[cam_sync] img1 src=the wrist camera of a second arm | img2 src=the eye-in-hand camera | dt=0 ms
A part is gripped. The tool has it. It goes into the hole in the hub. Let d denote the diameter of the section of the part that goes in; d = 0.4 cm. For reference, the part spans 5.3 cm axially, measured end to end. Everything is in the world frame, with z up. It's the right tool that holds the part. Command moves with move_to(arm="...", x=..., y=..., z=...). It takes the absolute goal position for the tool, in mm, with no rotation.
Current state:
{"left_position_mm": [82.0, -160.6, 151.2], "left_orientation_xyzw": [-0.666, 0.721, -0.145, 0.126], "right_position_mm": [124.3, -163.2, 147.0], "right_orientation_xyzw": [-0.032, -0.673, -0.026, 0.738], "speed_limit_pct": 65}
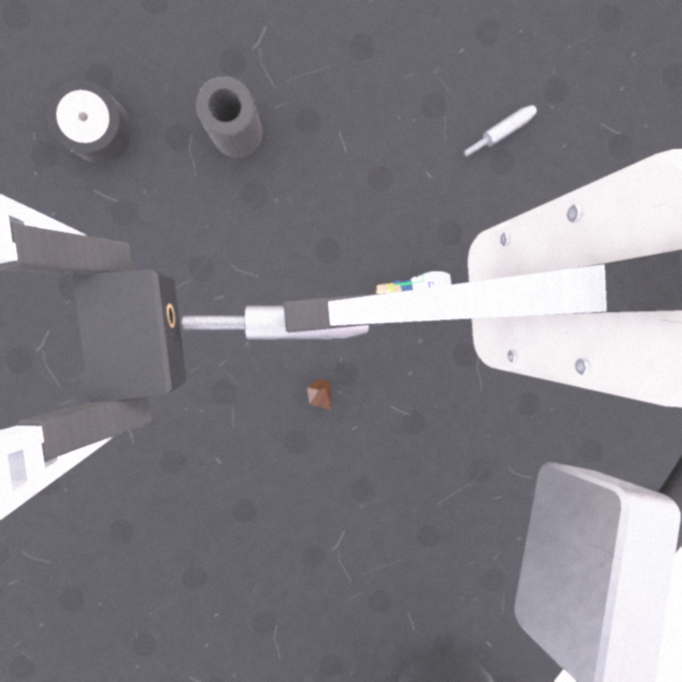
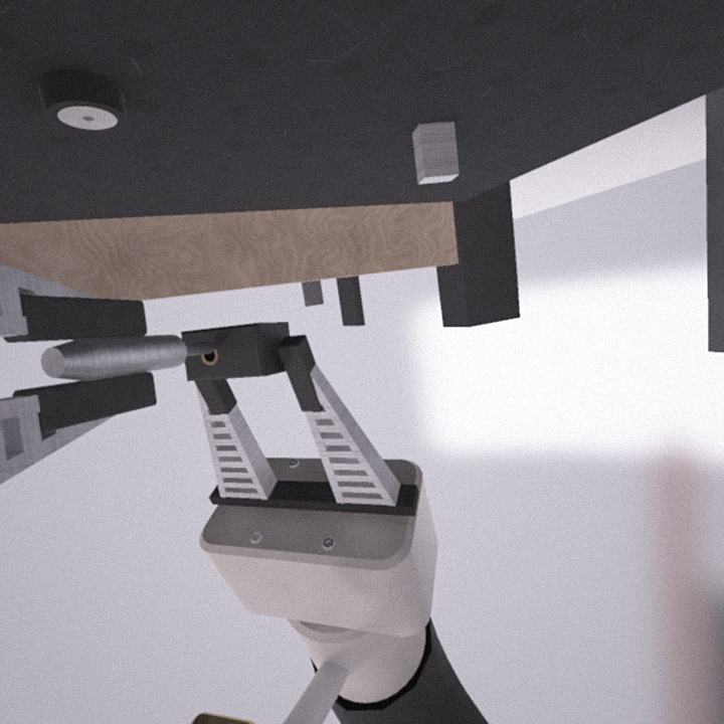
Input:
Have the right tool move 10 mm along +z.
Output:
move_to(arm="right", x=124.3, y=-163.2, z=157.0)
